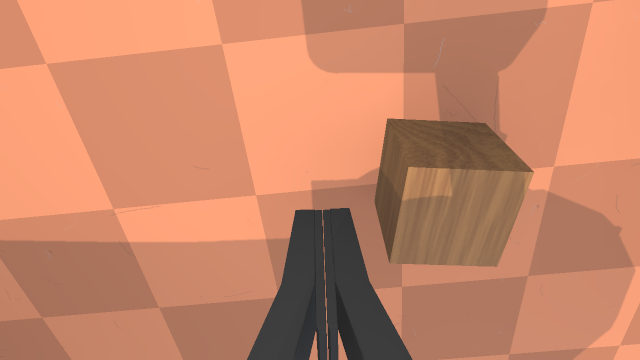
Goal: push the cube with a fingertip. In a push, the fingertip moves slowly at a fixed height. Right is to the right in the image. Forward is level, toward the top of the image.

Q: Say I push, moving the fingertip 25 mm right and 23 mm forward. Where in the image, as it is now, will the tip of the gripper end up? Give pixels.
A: (425, 155)

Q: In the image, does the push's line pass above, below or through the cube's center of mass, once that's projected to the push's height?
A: Above it

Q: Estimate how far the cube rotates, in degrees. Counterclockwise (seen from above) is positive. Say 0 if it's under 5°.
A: -22

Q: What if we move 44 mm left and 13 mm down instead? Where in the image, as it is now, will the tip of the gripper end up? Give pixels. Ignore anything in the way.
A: (178, 202)
